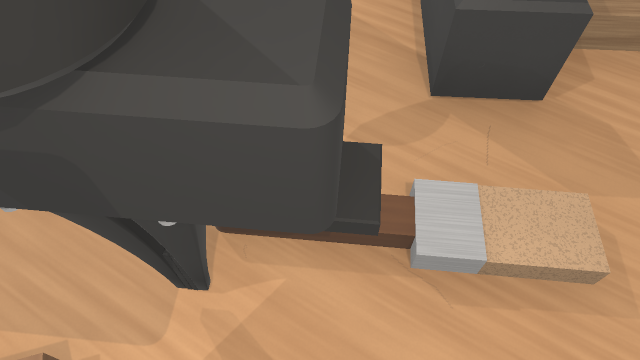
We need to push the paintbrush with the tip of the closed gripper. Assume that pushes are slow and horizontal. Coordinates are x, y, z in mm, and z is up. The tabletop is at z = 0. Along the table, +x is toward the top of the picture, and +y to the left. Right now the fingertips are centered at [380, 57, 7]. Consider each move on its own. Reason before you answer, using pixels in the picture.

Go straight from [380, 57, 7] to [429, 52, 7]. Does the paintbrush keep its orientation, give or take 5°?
Center of mass: [420, 223]
Path: [194, 284] to [223, 175]
Looking along the push, its line passes 85 mm left of the center of mass.
Pushing on the left turns it clockwise.
Answer: No.

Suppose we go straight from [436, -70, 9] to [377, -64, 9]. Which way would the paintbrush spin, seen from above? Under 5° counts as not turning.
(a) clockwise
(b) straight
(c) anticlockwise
Center of mass: [420, 223]
Path: [501, 160] to [522, 291]
Looking along the push, its line passes 36 mm left of the center of mass.
Pushing on the left turns it clockwise.
Answer: a
